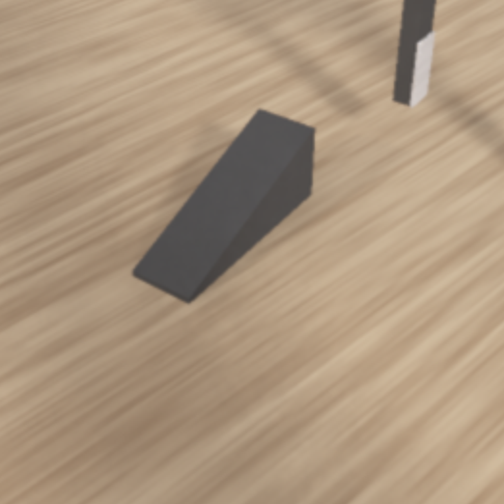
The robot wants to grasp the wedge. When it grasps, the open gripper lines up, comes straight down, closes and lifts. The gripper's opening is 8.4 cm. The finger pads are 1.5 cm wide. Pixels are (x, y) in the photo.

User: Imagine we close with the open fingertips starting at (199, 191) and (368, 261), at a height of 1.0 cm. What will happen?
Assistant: It's held firmly, and lifts cleanly.
